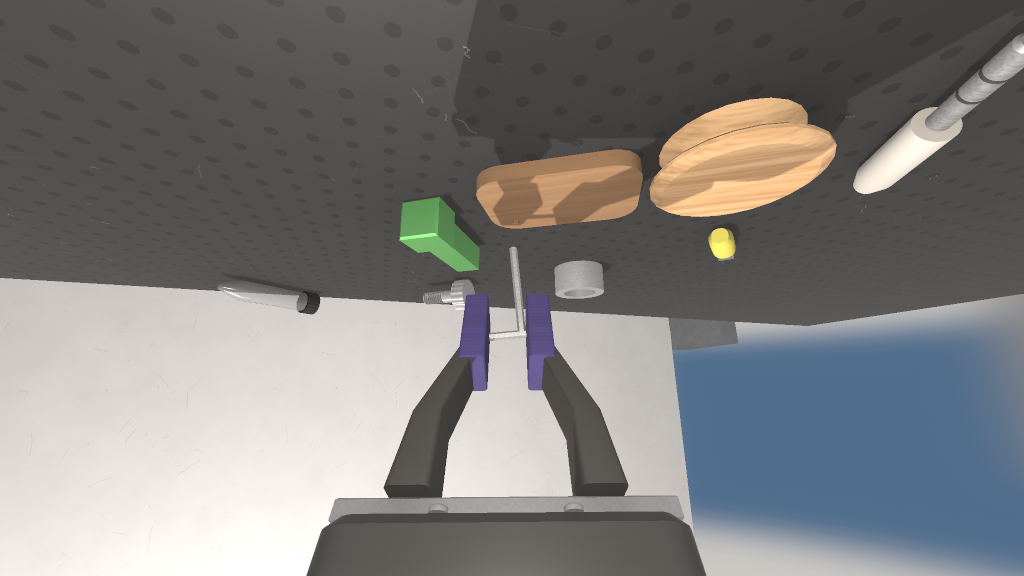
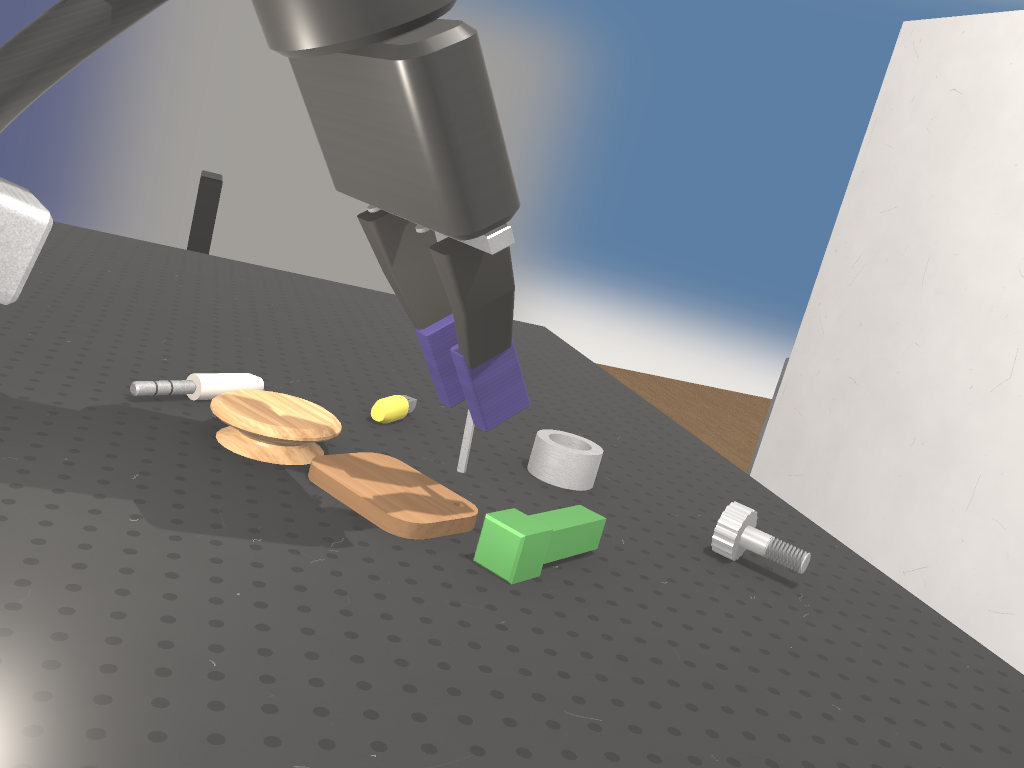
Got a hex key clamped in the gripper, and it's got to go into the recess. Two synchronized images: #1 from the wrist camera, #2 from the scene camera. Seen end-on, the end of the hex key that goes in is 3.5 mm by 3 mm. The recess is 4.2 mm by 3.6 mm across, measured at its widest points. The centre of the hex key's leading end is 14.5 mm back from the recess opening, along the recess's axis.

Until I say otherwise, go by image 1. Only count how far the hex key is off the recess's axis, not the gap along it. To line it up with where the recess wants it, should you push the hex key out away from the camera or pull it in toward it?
Push out
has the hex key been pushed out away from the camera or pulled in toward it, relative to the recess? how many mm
pulled in toward the camera, 4 mm
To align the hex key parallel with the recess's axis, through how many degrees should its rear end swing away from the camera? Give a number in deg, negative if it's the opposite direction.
1
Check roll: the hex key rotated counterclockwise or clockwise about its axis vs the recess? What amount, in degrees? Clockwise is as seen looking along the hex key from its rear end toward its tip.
Unclear from this view: somewhere between 30° clockwise and 3° counterclockwise. I'd look again from closer, or from another side.
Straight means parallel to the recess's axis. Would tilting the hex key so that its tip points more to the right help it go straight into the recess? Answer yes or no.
yes
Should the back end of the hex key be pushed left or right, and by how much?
Left, 5°
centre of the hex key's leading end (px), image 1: (513, 247)
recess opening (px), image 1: (515, 222)
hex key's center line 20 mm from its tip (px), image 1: (517, 289)
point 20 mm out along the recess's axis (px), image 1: (515, 262)
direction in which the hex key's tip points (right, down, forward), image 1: [-0.09, -0.95, 0.28]
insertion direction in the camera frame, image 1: [-0.01, -0.97, 0.26]
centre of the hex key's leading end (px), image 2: (461, 471)
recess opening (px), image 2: (459, 504)
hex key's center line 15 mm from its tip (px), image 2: (468, 434)
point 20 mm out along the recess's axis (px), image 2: (471, 457)
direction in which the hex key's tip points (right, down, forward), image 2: [-0.19, 0.97, 0.16]
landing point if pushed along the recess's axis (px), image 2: (452, 505)
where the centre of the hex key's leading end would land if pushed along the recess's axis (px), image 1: (512, 218)
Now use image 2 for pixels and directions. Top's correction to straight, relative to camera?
3° toward the camera.
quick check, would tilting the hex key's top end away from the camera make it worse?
yes
